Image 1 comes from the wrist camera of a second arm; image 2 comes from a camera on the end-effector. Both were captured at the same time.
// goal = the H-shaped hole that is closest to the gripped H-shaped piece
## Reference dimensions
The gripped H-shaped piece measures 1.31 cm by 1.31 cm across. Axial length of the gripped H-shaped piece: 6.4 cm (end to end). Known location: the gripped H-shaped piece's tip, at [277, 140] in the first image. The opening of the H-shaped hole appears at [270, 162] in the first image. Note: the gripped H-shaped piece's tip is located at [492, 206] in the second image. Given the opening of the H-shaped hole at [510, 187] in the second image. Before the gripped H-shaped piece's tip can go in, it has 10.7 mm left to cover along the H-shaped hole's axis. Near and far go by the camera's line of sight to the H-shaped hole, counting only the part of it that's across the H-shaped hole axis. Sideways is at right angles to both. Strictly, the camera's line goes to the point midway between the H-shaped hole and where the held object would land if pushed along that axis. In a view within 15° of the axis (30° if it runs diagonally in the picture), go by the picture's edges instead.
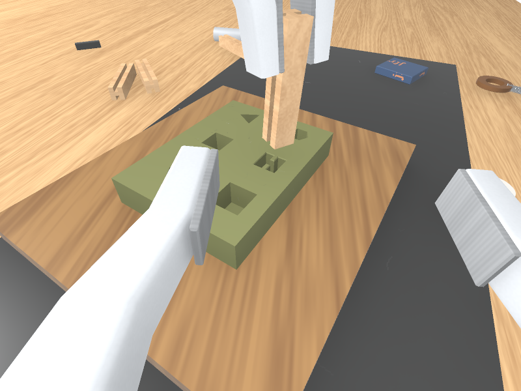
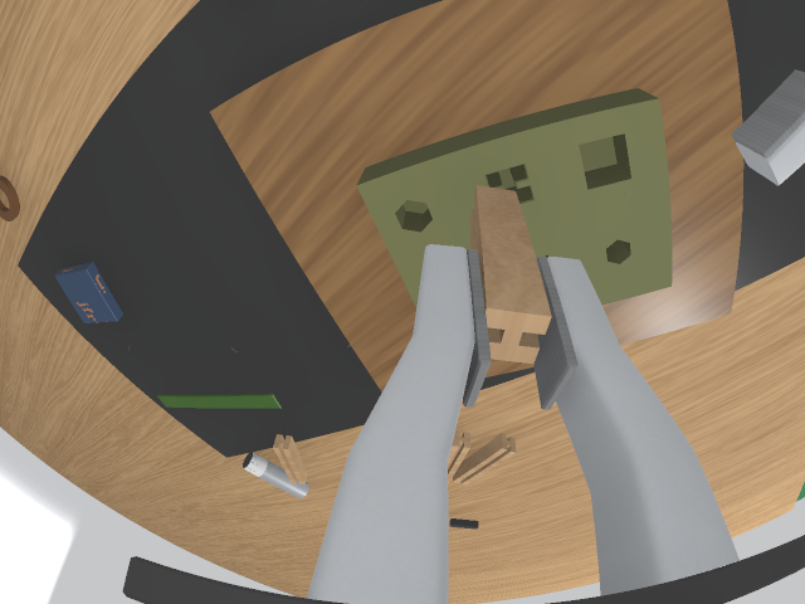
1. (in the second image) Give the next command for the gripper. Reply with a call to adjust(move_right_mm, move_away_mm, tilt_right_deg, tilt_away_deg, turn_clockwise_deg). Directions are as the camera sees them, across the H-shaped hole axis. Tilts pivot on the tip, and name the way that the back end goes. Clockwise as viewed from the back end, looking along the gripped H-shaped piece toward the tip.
adjust(7.4, -0.1, 1, 2, -26)
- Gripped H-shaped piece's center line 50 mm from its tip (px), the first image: [288, 48]
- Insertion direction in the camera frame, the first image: [-0.02, 0.72, 0.69]
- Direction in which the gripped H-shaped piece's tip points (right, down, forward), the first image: [-0.06, 0.72, 0.70]
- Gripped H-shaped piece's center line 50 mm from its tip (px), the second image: [506, 296]
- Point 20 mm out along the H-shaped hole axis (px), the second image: [518, 213]
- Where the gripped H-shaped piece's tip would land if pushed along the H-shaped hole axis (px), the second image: [489, 193]
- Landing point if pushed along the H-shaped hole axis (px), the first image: [276, 155]
